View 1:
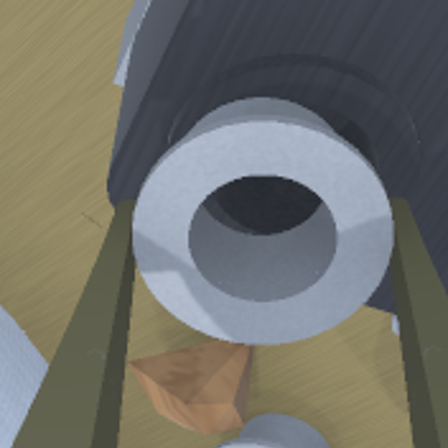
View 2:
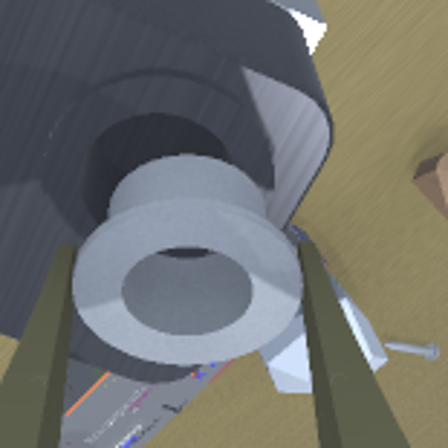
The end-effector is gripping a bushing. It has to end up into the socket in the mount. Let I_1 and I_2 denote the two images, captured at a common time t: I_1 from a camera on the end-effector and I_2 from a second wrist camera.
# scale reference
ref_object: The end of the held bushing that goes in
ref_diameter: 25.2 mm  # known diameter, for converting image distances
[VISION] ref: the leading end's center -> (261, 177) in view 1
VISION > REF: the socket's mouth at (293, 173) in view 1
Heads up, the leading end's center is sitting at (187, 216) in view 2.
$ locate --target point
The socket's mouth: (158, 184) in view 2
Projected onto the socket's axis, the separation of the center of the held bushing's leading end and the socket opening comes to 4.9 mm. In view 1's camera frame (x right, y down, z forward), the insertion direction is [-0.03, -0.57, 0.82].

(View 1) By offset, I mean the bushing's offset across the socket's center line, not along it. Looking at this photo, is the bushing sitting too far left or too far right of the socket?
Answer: It's sitting too far left.
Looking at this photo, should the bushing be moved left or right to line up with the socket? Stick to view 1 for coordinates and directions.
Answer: It should be moved right.
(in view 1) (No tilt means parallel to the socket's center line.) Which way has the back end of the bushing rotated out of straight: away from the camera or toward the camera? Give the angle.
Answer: Toward the camera, 10.5°
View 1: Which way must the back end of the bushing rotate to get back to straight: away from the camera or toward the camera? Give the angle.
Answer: Away from the camera, 10.5°
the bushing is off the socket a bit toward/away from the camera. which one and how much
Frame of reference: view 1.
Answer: toward, 3.3 mm
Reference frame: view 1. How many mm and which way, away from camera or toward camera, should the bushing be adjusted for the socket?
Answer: 3.3 mm away from the camera.
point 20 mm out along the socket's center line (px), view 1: (297, 267)
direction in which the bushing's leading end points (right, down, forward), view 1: [-0.03, -0.41, 0.91]
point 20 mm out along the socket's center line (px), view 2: (155, 253)
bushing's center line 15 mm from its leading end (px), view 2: (187, 284)
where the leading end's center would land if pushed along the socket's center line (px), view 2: (187, 200)
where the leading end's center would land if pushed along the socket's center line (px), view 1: (261, 157)
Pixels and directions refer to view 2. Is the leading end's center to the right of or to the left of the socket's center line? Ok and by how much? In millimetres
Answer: right, 4.8 mm
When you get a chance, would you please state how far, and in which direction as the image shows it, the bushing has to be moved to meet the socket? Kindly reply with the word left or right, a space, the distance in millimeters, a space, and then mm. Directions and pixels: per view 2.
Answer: left 4.8 mm
